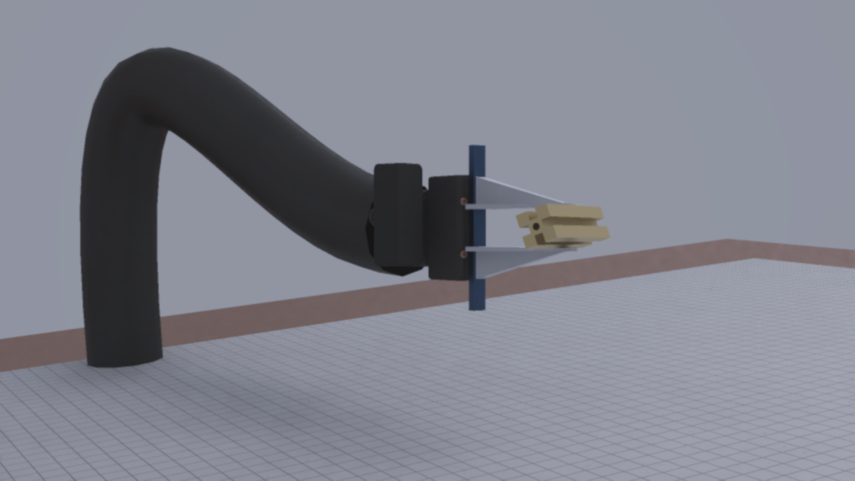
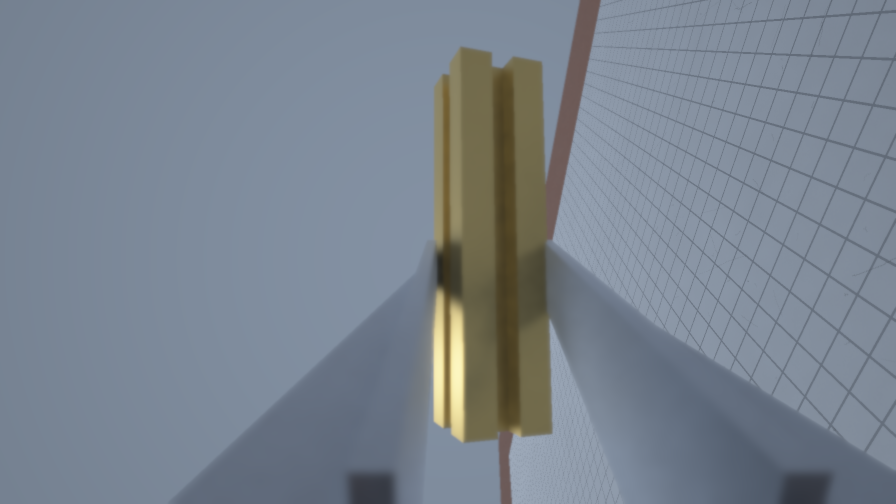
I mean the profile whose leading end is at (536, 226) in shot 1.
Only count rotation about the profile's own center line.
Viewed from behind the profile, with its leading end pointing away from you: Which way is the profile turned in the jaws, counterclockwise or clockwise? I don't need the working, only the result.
clockwise

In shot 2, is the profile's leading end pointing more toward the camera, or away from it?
away

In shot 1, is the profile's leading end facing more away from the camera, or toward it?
toward
